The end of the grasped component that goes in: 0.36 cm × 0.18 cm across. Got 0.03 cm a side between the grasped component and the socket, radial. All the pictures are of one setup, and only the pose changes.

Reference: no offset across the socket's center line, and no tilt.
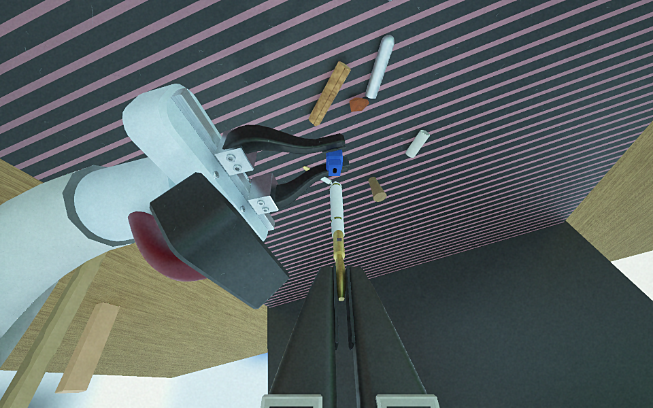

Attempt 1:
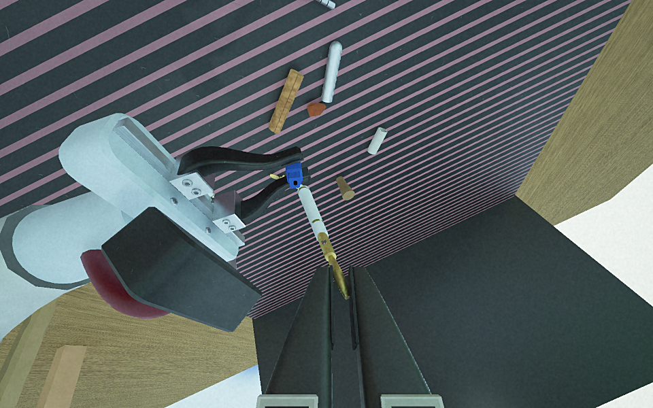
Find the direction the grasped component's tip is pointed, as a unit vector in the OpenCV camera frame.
[-0.33, -0.71, 0.62]

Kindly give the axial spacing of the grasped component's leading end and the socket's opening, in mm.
12 mm

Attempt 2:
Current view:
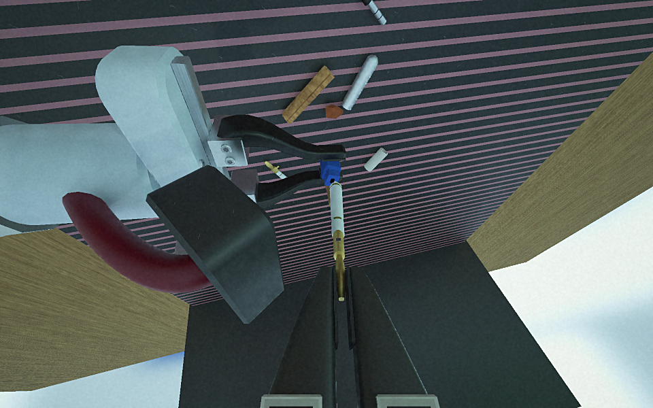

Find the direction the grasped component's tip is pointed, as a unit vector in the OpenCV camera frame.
[0.00, -0.75, 0.67]

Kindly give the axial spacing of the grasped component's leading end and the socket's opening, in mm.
5 mm

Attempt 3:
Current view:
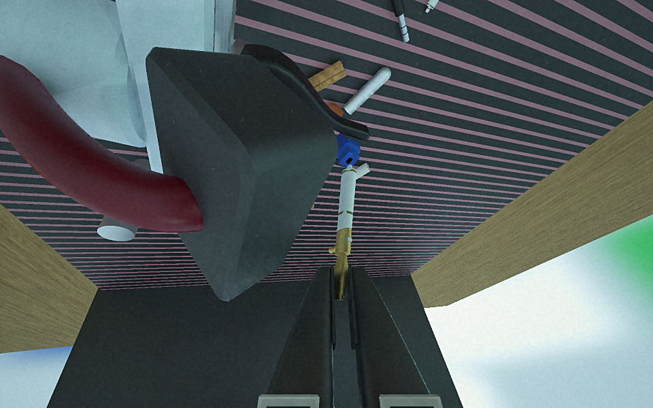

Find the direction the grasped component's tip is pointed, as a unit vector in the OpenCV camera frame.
[0.12, -0.89, 0.45]

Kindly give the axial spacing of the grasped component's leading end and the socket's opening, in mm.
2 mm

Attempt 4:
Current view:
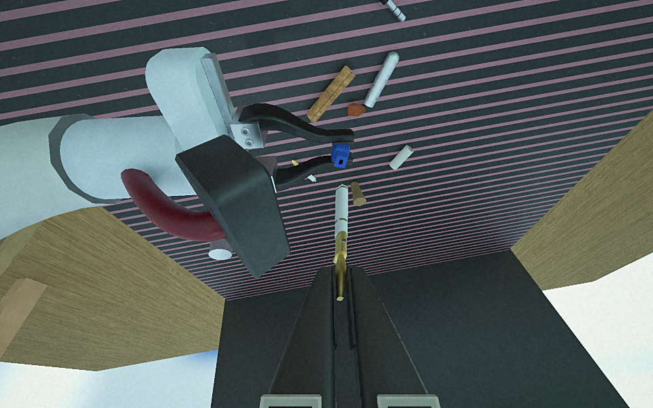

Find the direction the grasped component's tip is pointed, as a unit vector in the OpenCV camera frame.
[0.07, -0.72, 0.69]

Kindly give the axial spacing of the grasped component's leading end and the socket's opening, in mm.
23 mm

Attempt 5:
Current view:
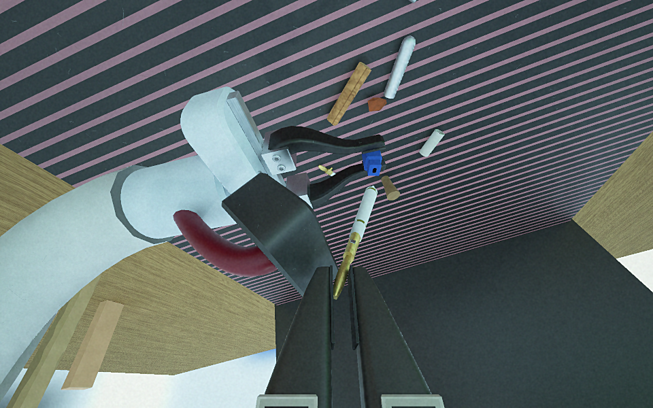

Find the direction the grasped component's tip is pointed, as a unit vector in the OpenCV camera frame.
[0.36, -0.69, 0.62]

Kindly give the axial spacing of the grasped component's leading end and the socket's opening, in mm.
18 mm

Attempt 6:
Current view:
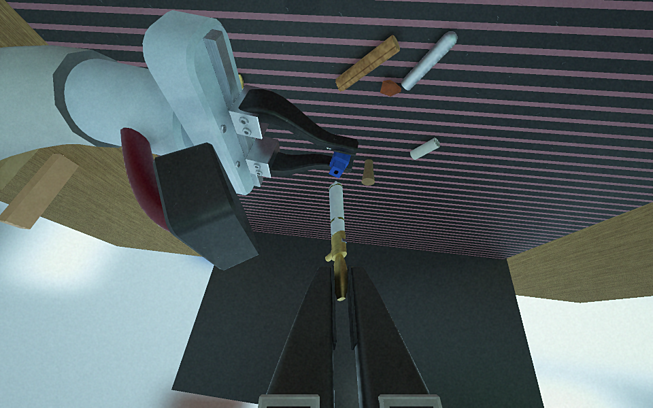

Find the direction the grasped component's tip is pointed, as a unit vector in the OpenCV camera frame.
[0.00, -0.75, 0.67]

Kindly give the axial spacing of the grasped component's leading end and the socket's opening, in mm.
12 mm
